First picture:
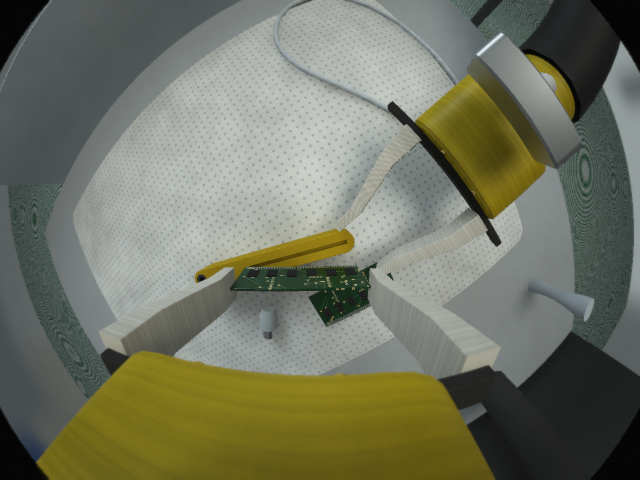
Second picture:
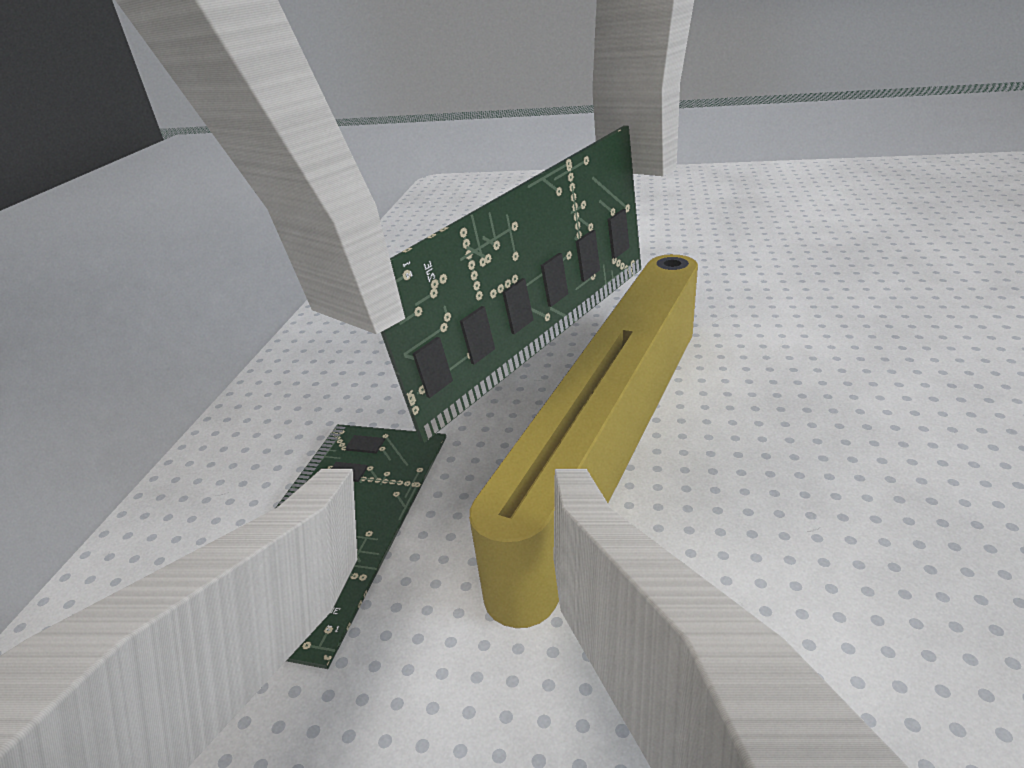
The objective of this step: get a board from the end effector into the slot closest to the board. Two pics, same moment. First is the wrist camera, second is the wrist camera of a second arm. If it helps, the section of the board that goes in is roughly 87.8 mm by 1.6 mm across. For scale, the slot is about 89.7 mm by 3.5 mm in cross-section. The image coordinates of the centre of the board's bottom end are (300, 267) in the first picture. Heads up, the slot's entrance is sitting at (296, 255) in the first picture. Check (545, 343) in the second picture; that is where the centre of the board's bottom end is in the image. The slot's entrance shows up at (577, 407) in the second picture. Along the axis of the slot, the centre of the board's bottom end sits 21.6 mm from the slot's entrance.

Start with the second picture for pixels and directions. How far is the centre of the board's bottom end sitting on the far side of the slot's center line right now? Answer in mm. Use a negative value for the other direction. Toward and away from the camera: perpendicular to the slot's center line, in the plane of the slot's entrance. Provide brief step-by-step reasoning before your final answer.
The second picture: leading end at (545, 343), slot at (577, 407)
The first picture: leading end at (300, 267), slot at (296, 255)
Let g be the gap along the axis, d the offset away from the second picture's camera, and s the offset to the right in the second picture
s ≈ -7.6 mm
In the second picture it looks 16.6 mm out along the axis: 0.81 g + 0.59 d + 0.02 s = 16.6
In the first picture it looks 6.8 mm out along the axis: 0.24 g + 0.91 d - 0.34 s = 6.8
Solving: g = 21.4 mm, d = -1.0 mm
=> -1.0
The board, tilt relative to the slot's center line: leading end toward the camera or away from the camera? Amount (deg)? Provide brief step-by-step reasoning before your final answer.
Leading end at (545, 343)
30 mm back along its center line: (524, 235)
If it were straight, that would be at (538, 233)
The difference has a component of 1.1 px toward the camera
At about 1.6 px/mm, that's 1.1 / 1.6 = 0.7 mm
Its tail end leans asin(0.7 / 30) = 1° that way, so its leading end points away from the camera
=> 1° away
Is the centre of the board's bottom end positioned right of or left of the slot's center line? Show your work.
Leading end at (545, 343), slot at (577, 407)
Gap along the axis ≈ 21.6 mm
Pushed straight in, it lands at (550, 411)
Its miss has a component of 27.4 px left
Scale that way ≈ 3.62 px/mm
Offset = 27.4 / 3.62 = 7.6 mm
=> left
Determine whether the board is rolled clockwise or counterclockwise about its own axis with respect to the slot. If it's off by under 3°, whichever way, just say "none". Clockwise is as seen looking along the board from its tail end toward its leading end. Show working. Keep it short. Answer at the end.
Across its leading end, its midline runs from (428, 436) to (635, 272)
Matched to the slot, that would run from (468, 449) to (600, 268)
So it's rolled about 16° clockwise
=> clockwise
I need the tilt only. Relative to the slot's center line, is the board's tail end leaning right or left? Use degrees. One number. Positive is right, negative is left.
-6
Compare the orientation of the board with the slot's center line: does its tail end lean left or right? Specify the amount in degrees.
6° left
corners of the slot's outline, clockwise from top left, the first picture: (249, 265), (345, 239), (346, 243), (250, 269)
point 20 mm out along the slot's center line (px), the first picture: (293, 260)
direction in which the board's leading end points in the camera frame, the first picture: [-0.07, -0.21, 0.97]
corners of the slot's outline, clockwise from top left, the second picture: (622, 330), (632, 331), (512, 517), (498, 513)
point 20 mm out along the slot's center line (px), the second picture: (575, 345)
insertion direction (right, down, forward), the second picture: [0.09, 0.83, 0.56]
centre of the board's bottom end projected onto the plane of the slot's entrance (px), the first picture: (303, 260)
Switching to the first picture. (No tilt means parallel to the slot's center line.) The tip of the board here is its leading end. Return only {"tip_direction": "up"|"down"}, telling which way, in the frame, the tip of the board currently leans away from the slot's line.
{"tip_direction": "up"}
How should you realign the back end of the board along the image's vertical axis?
Tilt it up
